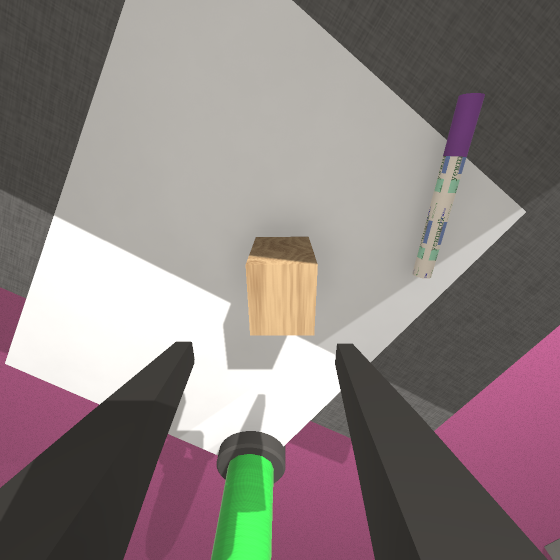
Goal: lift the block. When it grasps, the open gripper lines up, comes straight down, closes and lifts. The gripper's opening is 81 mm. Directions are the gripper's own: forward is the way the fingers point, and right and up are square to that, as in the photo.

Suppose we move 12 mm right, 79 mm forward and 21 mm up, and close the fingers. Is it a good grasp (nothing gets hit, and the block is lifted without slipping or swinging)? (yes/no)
yes

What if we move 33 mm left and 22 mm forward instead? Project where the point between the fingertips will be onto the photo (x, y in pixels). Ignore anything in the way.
[215, 329]

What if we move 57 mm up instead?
[262, 255]

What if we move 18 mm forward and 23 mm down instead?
[266, 362]

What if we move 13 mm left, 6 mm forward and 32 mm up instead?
[239, 295]
